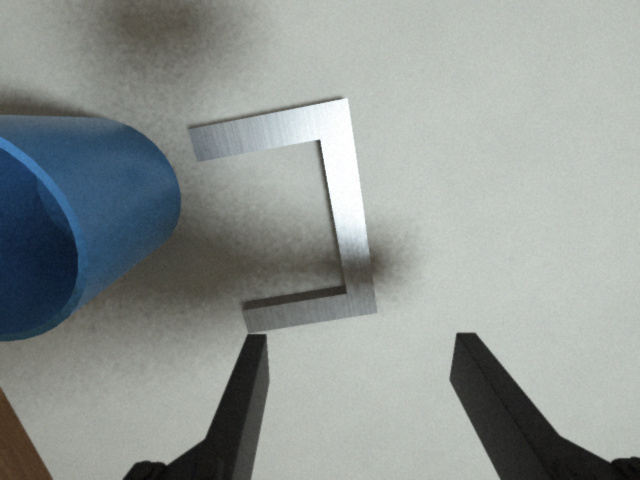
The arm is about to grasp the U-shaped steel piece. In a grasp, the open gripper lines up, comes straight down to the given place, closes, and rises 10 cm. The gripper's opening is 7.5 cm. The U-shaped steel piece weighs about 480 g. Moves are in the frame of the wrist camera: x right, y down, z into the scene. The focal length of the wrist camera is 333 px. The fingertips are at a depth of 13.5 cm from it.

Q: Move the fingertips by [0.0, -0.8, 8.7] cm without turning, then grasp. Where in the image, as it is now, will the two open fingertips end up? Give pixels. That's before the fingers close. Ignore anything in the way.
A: [289, 299] and [401, 299]

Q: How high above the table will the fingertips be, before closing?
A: 0.8 cm

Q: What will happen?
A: A finger hits the U-shaped steel piece on the way in.
